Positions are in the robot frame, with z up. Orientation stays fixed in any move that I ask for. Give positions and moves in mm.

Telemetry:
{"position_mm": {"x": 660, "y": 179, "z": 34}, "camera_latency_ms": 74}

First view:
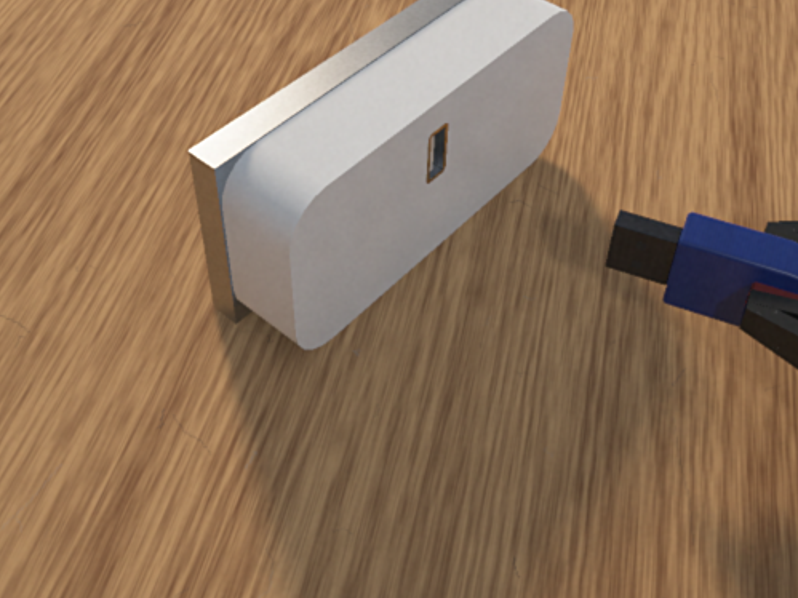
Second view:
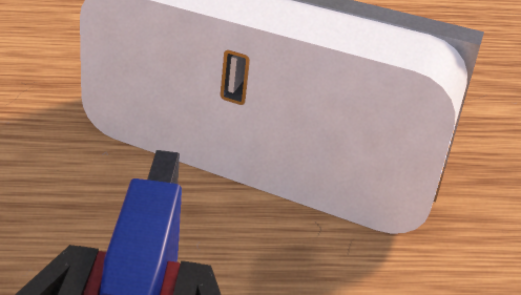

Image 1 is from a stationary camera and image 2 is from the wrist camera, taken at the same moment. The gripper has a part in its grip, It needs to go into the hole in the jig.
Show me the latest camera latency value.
74 ms
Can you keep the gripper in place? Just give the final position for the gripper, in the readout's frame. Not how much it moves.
{"x": 660, "y": 179, "z": 34}
